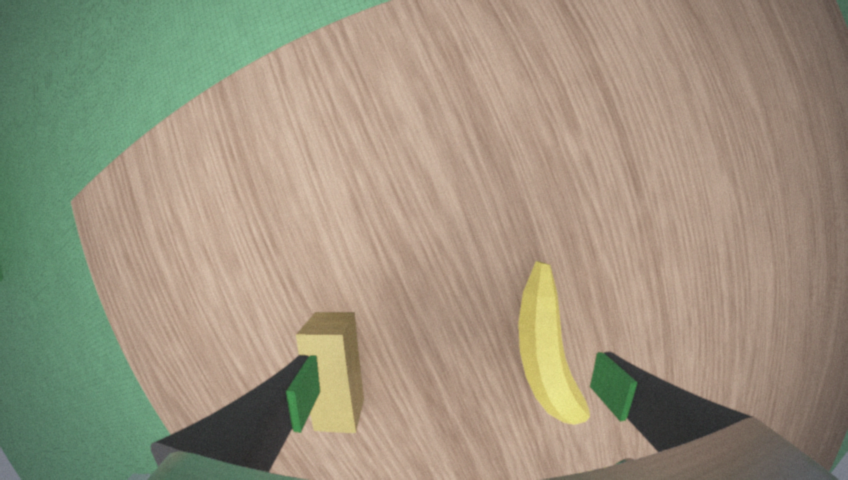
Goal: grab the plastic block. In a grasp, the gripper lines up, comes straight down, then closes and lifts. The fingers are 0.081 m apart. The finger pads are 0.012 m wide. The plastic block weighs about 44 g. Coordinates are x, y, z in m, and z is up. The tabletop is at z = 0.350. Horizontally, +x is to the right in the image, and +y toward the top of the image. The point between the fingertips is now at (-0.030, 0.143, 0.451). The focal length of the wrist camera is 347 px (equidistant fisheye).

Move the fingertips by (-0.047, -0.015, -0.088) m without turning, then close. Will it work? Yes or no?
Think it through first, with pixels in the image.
Open fingertips: (282, 317) and (429, 323)
Their height above the table: 0.013 m
Way in: clear.
The fingers overlap it by 0.022 m from their tips.
Width at the pads: 0.024 m
Once gripped, the pads press on it about 5° from head-on.
Weight: about 44 g
Center of mass: (333, 371), 0.028 m horizontally from the middle of where it's gripped
The pads can hold that.
Answer: Yes
